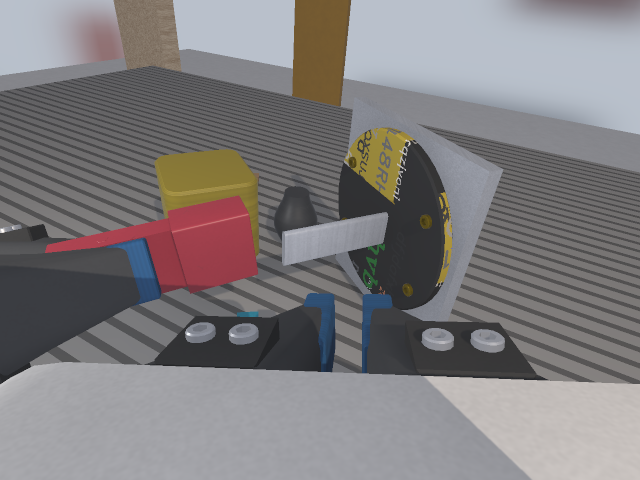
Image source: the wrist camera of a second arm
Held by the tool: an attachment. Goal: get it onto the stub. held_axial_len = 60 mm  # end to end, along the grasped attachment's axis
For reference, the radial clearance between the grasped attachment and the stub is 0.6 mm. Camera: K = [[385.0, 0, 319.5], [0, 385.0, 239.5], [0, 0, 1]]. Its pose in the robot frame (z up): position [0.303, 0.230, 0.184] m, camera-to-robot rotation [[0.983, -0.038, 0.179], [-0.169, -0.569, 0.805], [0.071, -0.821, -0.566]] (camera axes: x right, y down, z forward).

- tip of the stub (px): (283, 249)
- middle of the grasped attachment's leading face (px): (249, 235)
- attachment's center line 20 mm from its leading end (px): (192, 249)
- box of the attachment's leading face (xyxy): [238, 194, 258, 275]
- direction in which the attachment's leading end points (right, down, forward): [0.92, -0.25, 0.31]
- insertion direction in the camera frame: [0.90, -0.19, 0.39]
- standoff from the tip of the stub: 13.0 mm
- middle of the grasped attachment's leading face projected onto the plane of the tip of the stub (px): (283, 229)
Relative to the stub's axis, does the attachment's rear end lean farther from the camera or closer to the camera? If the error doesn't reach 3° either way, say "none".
farther
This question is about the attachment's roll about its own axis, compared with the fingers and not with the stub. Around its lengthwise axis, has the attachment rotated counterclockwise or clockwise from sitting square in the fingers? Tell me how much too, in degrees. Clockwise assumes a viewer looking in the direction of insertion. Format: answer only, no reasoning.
26° clockwise
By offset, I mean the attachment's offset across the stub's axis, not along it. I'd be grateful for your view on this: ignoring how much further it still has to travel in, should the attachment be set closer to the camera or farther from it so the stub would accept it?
farther
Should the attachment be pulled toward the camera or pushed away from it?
pushed
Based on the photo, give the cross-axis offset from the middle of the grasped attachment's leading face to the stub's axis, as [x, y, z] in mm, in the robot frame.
[0.2, -0.7, -8.7]
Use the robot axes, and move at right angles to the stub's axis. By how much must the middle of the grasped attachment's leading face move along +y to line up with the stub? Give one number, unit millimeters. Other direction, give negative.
-0.7
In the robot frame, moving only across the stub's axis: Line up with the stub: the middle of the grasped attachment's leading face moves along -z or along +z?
-z
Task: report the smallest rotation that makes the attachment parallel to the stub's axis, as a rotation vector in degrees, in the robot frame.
[-1, 5, 2]
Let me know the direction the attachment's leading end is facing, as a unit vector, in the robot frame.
[0.97, 0.24, 0.09]
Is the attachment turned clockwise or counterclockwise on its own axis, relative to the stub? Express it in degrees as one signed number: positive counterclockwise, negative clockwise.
1
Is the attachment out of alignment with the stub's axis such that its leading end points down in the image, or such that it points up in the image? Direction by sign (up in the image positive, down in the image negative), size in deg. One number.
3
